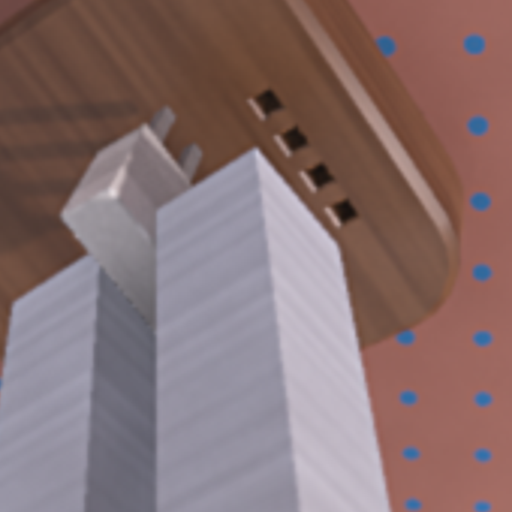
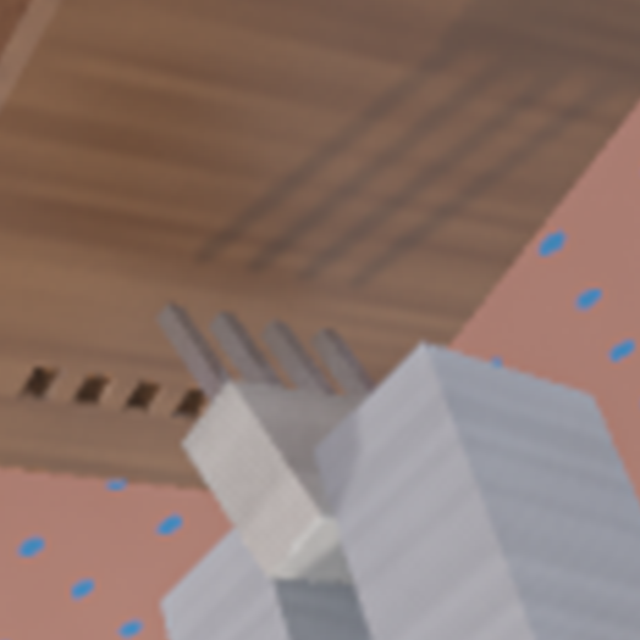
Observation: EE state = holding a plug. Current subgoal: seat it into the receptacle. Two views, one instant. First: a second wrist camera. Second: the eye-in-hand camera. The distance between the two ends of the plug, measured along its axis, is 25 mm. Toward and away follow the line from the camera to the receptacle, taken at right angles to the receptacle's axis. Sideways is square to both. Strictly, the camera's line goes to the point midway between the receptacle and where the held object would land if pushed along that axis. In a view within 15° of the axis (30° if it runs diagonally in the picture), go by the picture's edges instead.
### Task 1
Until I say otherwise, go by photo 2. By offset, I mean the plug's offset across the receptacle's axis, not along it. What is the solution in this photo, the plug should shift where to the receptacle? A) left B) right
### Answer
A
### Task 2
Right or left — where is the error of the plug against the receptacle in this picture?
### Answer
Right
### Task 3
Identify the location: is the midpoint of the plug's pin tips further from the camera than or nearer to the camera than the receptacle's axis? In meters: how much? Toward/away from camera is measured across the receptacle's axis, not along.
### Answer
0.0008 m nearer
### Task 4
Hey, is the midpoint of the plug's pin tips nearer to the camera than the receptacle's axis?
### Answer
Yes
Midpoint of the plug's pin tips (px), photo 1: (206, 169)
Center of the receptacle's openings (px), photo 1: (305, 159)
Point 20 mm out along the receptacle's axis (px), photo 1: (273, 257)
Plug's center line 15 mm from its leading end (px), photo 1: (176, 238)
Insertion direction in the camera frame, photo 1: [0.23, -0.56, 0.80]
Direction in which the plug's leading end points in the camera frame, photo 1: [0.20, -0.54, 0.82]
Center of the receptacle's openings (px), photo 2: (119, 394)
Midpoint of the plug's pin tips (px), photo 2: (247, 324)
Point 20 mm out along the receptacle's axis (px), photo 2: (241, 574)
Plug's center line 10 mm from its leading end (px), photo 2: (310, 414)
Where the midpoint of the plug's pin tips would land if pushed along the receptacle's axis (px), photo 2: (234, 307)
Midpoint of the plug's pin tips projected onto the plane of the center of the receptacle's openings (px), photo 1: (210, 160)
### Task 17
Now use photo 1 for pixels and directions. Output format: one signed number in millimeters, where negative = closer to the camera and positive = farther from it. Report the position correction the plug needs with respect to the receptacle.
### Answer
-4.6
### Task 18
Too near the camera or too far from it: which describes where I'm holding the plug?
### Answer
Too far from it.
